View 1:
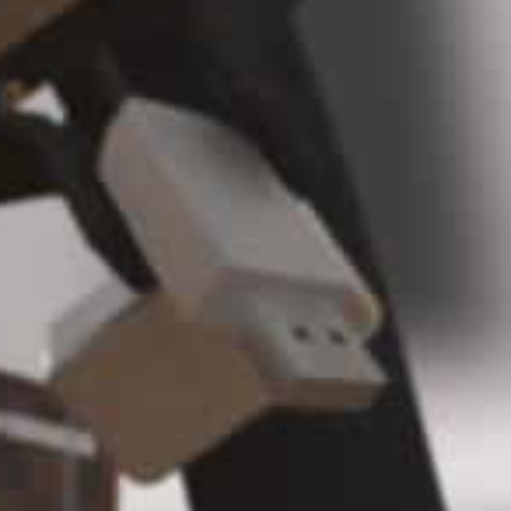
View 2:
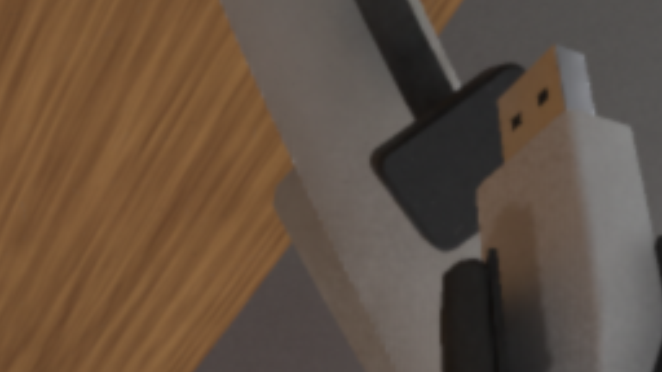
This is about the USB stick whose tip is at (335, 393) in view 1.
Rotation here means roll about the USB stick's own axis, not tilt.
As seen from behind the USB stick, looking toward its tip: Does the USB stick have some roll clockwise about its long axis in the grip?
Yes

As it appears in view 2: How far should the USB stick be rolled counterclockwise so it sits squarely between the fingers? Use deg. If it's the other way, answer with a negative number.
30

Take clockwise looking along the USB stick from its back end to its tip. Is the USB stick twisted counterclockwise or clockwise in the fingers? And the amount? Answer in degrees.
30° clockwise

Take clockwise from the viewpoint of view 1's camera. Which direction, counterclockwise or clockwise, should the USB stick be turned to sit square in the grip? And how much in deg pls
30° clockwise
